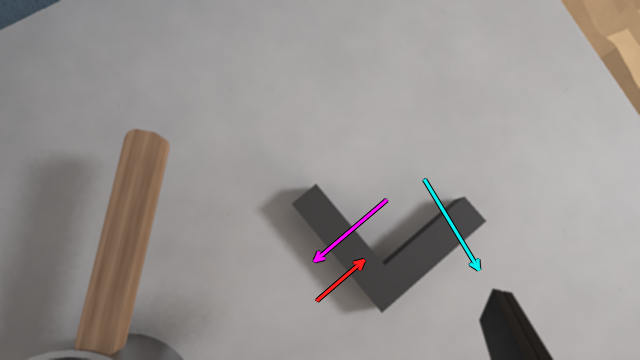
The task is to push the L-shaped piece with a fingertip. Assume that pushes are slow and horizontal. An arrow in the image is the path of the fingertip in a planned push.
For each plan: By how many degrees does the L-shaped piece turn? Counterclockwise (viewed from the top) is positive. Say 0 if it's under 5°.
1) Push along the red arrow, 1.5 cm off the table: 0
